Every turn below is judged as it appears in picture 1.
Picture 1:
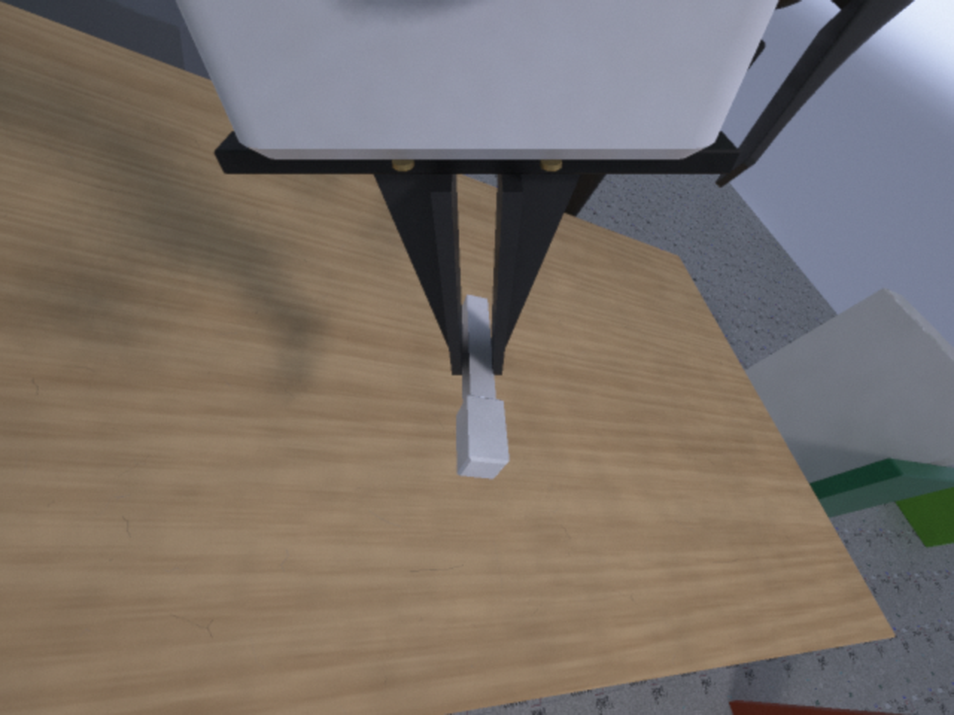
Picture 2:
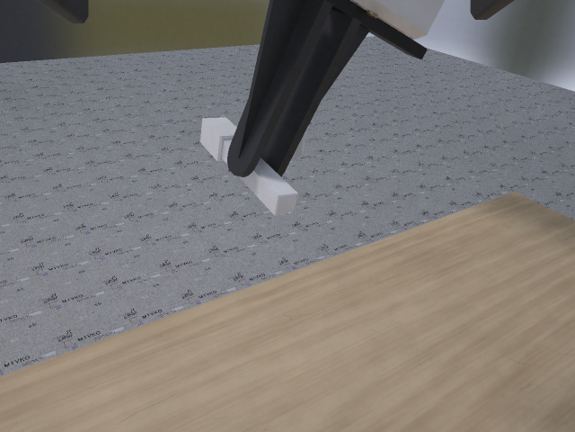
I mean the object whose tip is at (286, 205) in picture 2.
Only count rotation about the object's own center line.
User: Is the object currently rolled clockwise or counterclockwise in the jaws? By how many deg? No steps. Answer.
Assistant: Clockwise, 19°
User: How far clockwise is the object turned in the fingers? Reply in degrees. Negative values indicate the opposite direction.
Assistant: +19
